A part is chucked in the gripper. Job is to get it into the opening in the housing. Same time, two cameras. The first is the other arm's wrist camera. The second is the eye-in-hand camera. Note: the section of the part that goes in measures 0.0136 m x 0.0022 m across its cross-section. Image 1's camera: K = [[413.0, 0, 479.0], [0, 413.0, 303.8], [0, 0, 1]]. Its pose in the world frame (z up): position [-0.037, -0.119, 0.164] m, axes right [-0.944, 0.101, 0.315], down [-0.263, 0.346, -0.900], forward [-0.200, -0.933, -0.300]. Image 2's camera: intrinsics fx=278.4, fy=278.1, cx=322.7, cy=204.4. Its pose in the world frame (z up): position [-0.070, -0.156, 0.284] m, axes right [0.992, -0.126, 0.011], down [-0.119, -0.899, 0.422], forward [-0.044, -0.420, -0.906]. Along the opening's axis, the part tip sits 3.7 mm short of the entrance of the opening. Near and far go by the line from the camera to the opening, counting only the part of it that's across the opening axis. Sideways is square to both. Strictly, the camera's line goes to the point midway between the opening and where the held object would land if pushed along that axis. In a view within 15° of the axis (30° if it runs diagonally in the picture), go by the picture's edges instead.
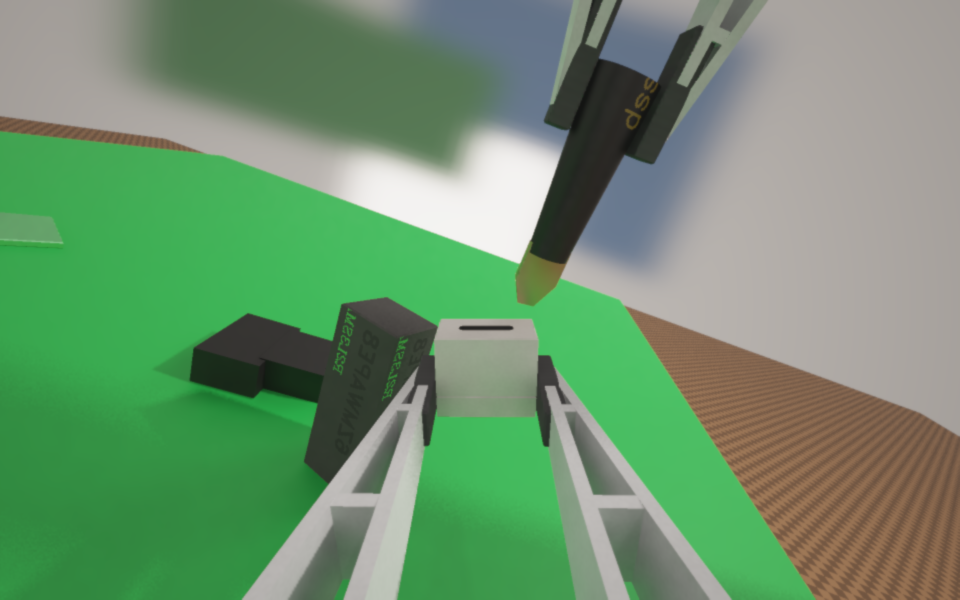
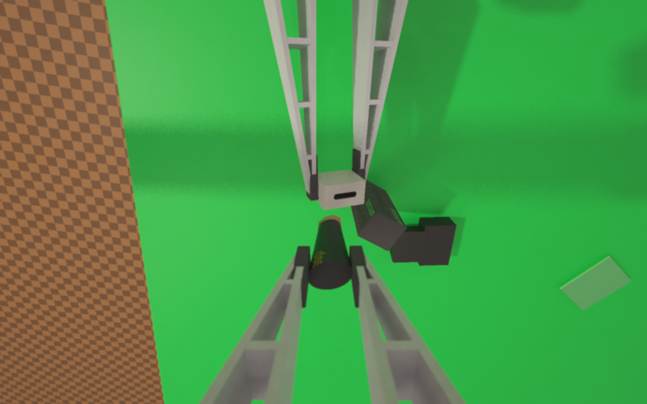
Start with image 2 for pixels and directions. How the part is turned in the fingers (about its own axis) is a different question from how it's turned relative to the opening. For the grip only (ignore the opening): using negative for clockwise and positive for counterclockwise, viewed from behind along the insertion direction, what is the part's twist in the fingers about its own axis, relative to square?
14.5°
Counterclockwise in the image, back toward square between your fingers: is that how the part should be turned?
No
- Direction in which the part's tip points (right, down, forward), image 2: [0.02, -0.33, 0.95]
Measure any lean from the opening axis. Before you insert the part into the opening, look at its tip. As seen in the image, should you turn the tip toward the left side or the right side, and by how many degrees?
The left side, 11.4 degrees
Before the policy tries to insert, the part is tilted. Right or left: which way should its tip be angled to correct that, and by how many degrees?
Left, 11.4 degrees
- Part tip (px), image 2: (329, 216)
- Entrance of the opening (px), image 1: (486, 327)
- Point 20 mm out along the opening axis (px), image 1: (486, 257)
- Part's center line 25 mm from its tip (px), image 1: (559, 227)
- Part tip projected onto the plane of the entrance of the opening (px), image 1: (525, 315)
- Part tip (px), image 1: (525, 304)
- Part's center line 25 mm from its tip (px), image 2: (329, 233)
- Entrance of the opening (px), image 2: (345, 195)
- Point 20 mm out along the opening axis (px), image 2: (359, 209)
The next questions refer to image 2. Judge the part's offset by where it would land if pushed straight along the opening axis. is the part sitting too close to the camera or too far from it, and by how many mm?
too far from the camera, 1.0 mm
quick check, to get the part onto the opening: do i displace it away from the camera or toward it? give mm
toward the camera, 1.0 mm
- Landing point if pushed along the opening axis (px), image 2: (327, 213)
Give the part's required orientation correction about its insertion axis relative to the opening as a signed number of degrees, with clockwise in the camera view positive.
14.5°
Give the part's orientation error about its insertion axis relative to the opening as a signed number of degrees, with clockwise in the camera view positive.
-14.5°
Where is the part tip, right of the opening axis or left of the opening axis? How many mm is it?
15.9 mm left
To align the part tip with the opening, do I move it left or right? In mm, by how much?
15.9 mm right
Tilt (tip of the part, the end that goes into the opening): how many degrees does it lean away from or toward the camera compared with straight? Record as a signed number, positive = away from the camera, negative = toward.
18.2°
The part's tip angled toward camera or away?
away
